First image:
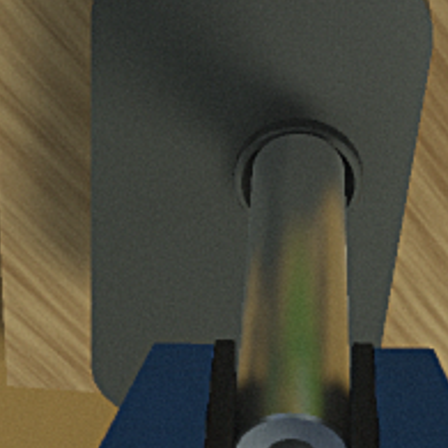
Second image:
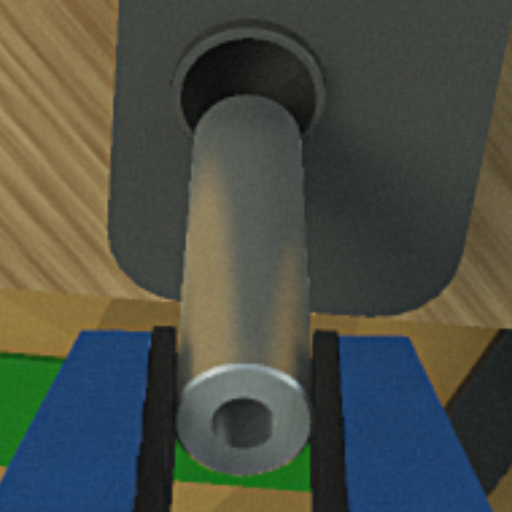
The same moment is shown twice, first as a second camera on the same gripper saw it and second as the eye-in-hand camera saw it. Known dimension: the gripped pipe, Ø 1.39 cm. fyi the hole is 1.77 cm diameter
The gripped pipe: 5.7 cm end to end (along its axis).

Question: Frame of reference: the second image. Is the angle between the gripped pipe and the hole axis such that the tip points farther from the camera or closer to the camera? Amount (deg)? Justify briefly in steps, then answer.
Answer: If it were straight, the gripped pipe would be seen about 30° from end-on
It's seen about 28° from end-on
Its tail end leans 30 - 28 = 2° closer to the camera, so its tip points farther from the camera
Final answer: Farther, 2°
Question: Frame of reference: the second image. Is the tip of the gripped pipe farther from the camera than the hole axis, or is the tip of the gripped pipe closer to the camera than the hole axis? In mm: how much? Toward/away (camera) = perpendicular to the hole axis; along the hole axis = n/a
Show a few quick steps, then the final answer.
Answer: The second image: tip at [247, 143], hole at [248, 99]
The first image: tip at [298, 172], hole at [298, 184]
Let g be the gap along the axis, d the offset away from the second image's camera, and s the offset to the right in the second image
s ≈ 0.0 mm
In the second image it looks 5.6 mm out along the axis: 0.48 g + 0.88 d = 5.6
In the first image it looks -1.8 mm out along the axis: 0.55 g - 0.83 d = -1.8
Solving: g = 3.5 mm, d = 4.5 mm
Final answer: Farther, 4.5 mm
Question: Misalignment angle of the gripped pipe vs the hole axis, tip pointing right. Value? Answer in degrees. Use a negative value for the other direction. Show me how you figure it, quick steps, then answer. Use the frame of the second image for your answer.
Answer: Tip at [247, 143]
50 mm back along its center line: [244, 377]
If it were straight, that would be at [242, 392]
The difference has a component of 1.1 px right
At about 9.85 px/mm, that's 1.1 / 9.85 = 0.1 mm
Its tail end leans asin(0.1 / 50) = 0° that way
Final answer: 0
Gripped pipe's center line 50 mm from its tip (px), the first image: [292, 412]
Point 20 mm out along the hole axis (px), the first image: [296, 262]
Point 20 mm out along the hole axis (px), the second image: [247, 181]
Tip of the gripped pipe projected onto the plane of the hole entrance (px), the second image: [247, 129]
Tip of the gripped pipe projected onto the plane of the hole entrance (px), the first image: [298, 160]
